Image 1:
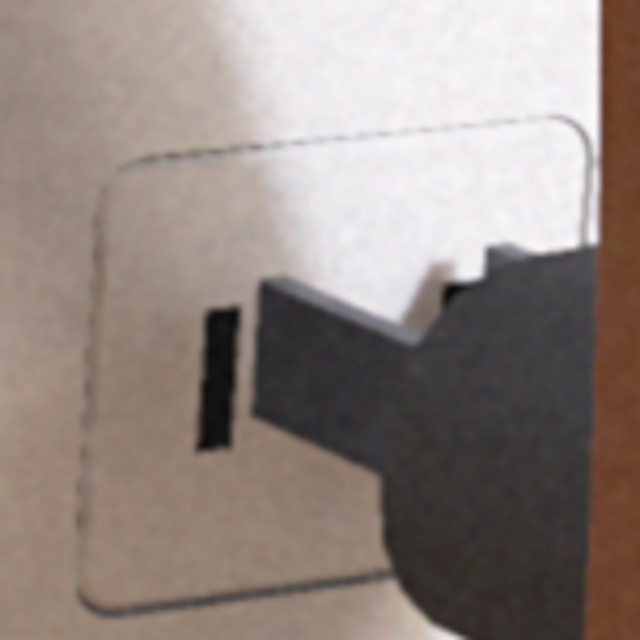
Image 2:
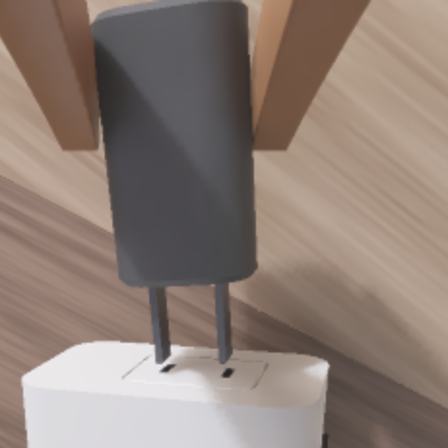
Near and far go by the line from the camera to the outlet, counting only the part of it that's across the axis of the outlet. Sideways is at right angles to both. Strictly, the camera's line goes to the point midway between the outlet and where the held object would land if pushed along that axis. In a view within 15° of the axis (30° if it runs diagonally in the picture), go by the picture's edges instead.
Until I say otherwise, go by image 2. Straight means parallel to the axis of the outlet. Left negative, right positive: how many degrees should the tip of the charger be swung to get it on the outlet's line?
-5°
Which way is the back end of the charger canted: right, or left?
It's canted left.
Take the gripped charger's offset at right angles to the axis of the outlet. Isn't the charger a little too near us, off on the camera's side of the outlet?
Yes
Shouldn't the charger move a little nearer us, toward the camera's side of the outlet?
No
